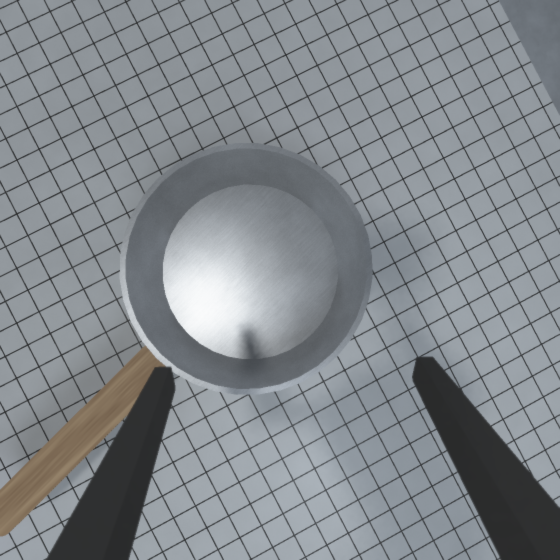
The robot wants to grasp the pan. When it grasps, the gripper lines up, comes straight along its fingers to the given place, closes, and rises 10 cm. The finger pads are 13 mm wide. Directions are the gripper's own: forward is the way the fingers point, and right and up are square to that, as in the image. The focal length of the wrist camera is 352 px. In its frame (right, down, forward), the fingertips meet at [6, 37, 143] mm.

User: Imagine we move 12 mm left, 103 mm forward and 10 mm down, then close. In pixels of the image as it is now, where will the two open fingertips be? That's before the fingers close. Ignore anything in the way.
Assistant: [191, 278] and [336, 273]

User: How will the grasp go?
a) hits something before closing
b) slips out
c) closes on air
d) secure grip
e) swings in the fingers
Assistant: a

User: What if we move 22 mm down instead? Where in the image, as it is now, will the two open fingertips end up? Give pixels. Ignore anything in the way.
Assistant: [181, 414] and [405, 405]

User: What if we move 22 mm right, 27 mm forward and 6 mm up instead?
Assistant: [232, 322] and [440, 315]

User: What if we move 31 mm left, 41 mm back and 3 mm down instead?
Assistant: [39, 487] and [363, 471]

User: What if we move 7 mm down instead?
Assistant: [176, 390] and [411, 380]

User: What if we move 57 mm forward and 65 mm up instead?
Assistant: [179, 180] and [391, 175]

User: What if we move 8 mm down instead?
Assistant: [176, 391] and [410, 382]

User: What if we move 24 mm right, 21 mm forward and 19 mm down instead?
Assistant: [239, 372] and [439, 364]

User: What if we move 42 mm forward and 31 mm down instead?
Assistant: [198, 363] and [376, 356]
